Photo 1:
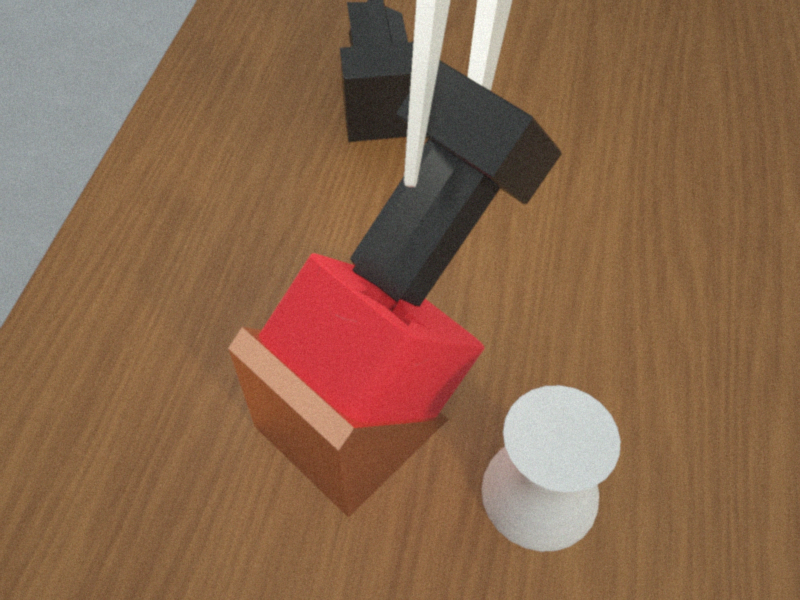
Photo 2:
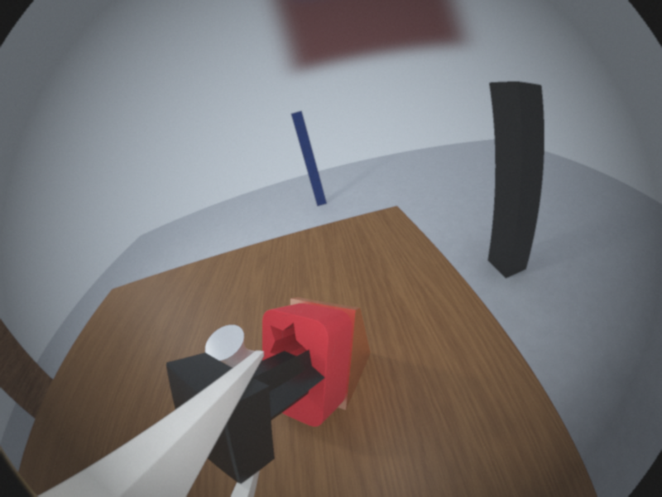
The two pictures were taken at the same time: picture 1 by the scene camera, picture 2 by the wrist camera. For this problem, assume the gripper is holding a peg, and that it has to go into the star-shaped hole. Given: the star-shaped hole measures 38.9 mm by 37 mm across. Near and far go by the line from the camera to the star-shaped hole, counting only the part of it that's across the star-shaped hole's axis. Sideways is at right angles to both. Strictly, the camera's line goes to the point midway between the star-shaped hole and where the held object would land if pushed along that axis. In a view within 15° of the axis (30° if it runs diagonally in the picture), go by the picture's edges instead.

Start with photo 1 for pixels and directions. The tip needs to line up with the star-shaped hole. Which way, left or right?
Right

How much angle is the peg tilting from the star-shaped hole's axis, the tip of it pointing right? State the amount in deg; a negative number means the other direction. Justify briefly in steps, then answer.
Tip at (381, 284)
50 mm back along its center line: (446, 187)
If it were straight, that would be at (446, 187)
The difference has a component of 0.1 px left
At about 2.37 px/mm, that's 0.1 / 2.37 = 0.0 mm
Its tail end leans asin(0.0 / 50) = 0° that way
So: 0

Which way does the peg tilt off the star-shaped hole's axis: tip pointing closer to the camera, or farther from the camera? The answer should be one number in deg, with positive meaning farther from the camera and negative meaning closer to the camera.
0

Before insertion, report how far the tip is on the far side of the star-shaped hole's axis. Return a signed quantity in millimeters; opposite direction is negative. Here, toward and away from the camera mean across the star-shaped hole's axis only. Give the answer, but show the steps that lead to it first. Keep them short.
Photo 1: tip at (381, 284), star-shaped hole at (391, 304)
Photo 2: tip at (302, 369), star-shaped hole at (286, 344)
Let g be the gap along the axis, d the offset away from photo 1's camera, and s the offset to the right in photo 1
s ≈ -8.2 mm
In photo 1 it looks 4.8 mm out along the axis: 0.98 g + 0.17 d = 4.8
In photo 2 it looks 21.8 mm across the axis (down is positive): 0.99 d - 0.15 s = 21.8
Solving: g = 1.3 mm, d = 20.8 mm
So: 20.8

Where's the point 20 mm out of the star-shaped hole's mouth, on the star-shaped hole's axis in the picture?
(418, 264)

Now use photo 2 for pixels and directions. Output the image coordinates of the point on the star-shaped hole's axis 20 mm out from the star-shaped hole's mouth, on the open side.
(268, 352)

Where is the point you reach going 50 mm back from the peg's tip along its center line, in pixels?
(253, 397)

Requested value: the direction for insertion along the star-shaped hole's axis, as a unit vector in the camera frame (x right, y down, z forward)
[0.47, 0.05, 0.88]

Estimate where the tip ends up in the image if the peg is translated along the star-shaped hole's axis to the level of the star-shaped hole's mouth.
(303, 369)

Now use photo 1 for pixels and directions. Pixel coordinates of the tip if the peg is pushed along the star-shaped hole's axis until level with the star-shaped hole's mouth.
(379, 287)

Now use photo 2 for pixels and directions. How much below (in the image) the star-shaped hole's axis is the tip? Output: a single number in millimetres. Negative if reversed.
22.2

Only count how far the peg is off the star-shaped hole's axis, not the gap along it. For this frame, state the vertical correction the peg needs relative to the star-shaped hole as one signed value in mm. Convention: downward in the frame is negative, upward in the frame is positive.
+22.2 mm
